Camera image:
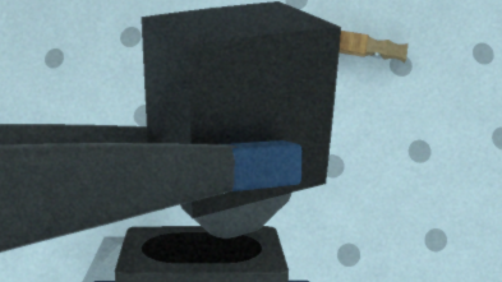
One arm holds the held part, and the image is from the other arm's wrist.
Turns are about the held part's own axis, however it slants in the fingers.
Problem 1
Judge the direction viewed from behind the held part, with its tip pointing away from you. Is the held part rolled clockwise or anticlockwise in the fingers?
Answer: Clockwise

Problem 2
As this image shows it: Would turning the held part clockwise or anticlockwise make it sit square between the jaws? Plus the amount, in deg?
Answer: 2.8° anticlockwise
